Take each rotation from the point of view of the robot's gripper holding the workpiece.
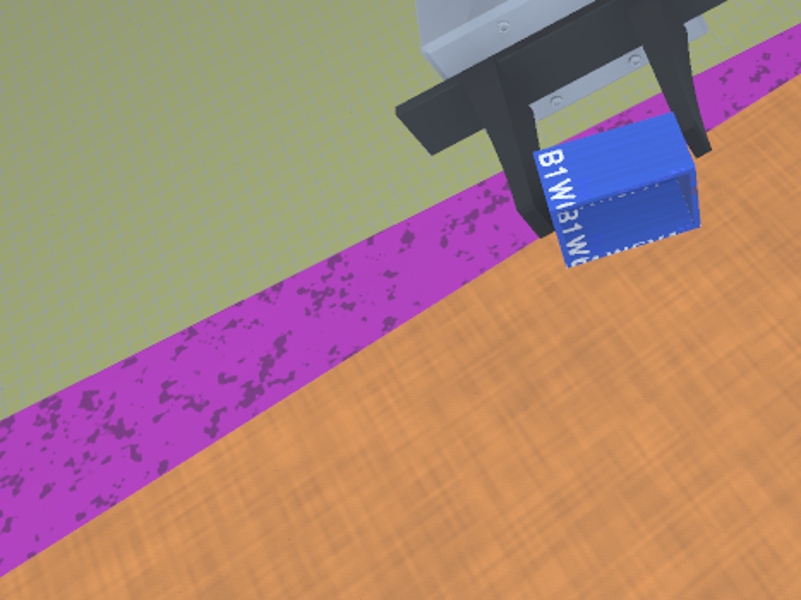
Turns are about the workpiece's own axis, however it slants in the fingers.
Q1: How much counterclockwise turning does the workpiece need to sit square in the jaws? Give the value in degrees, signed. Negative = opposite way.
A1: -16
